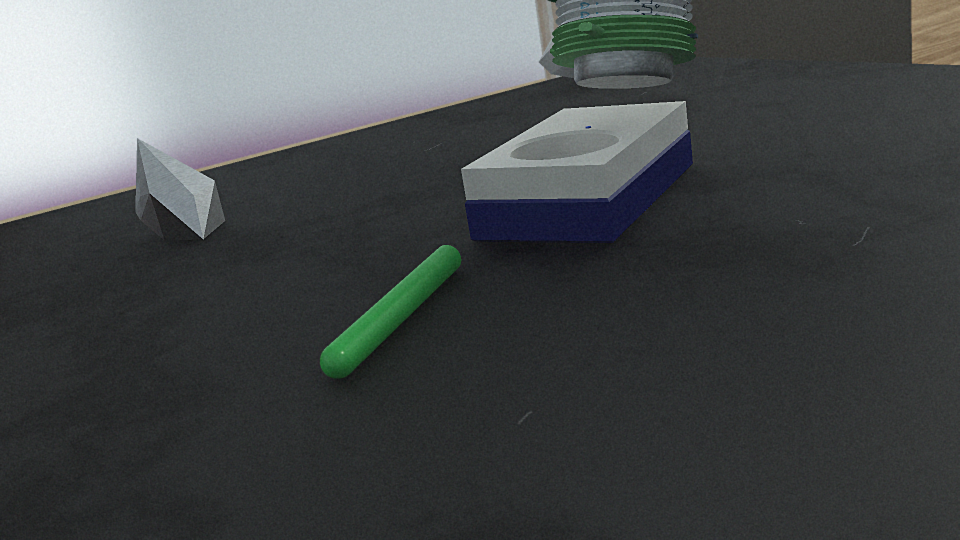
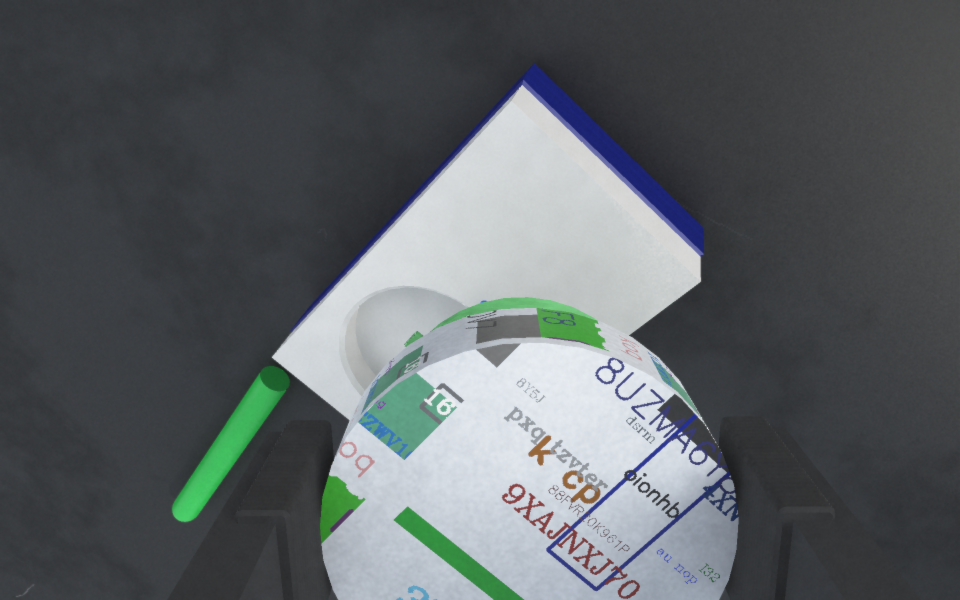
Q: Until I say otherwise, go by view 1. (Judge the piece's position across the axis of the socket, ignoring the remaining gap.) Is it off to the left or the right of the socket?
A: right

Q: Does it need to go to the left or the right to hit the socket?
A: left

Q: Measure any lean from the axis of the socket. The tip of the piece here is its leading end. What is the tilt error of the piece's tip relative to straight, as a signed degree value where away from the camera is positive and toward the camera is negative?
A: -17°

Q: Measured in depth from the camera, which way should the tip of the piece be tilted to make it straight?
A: Away from the camera

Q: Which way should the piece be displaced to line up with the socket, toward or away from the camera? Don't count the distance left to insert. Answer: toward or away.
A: toward

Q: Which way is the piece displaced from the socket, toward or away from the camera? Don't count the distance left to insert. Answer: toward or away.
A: away

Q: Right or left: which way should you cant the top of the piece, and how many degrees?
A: Left, 7 degrees
